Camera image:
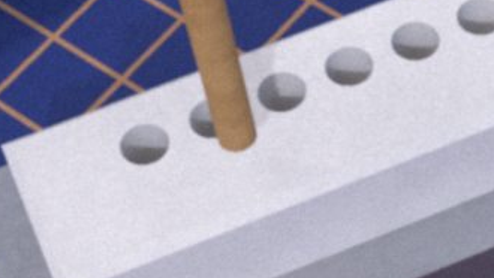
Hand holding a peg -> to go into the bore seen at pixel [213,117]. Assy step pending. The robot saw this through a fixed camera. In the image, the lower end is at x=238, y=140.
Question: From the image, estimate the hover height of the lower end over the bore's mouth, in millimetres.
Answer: 7
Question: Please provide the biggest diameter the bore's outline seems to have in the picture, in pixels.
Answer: 50
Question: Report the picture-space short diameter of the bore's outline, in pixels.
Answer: 40
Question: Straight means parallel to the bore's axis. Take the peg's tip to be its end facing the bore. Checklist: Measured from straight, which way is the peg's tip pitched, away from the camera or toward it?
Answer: The tip is pitched 6° toward the camera.
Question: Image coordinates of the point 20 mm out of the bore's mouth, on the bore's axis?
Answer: x=195, y=33
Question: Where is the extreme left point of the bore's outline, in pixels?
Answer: x=189, y=123
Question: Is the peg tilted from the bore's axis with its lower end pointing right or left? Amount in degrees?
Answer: 2 degrees right
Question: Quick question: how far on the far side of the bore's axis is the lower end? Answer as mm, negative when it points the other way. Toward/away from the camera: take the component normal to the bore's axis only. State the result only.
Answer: -10
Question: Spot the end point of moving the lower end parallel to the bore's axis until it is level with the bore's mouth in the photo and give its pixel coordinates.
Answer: x=244, y=169
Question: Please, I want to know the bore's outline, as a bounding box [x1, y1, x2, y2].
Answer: [188, 97, 238, 138]
